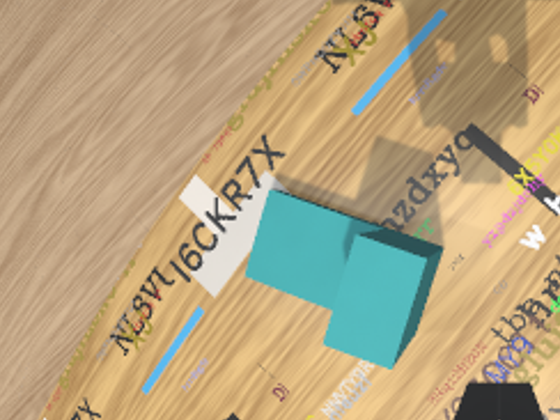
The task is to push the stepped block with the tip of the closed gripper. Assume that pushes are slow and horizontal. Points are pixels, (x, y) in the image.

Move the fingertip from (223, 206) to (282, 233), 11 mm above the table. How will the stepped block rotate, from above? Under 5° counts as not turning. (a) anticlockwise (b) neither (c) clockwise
b
